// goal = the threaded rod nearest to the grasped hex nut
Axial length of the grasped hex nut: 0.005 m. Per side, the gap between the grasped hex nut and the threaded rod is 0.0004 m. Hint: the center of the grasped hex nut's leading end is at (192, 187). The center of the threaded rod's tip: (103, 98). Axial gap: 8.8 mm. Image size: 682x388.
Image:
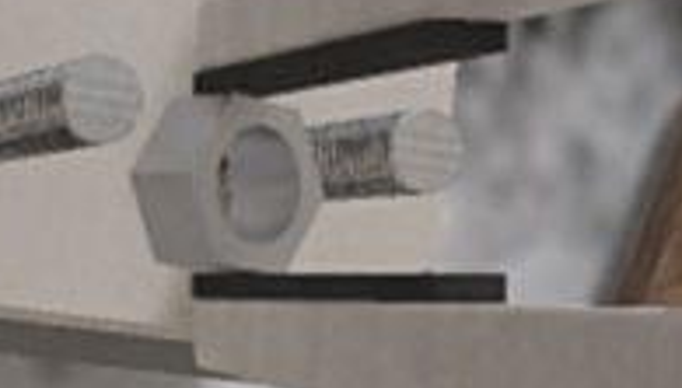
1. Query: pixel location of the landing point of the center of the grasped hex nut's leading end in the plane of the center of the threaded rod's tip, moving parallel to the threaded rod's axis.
(125, 194)
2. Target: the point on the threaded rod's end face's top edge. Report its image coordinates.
(96, 53)
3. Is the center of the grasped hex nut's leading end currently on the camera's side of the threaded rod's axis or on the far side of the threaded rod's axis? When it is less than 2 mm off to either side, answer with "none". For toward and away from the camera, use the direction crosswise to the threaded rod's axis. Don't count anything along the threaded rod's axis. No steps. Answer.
none
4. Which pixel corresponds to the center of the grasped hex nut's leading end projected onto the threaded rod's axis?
(168, 84)
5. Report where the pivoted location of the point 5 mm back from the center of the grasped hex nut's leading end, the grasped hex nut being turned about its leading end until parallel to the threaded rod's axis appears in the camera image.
(235, 183)
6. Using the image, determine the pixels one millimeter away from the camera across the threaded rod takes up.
14.4
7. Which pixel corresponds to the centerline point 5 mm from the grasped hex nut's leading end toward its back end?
(258, 185)
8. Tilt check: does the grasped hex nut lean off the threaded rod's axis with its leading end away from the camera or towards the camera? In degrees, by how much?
18° towards
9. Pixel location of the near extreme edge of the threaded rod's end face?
(61, 105)
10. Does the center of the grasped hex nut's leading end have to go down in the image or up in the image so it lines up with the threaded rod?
up
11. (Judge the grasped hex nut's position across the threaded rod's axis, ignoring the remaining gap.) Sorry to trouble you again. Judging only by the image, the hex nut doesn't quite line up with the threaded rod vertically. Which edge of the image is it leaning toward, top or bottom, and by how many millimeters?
Bottom, 6.3 mm
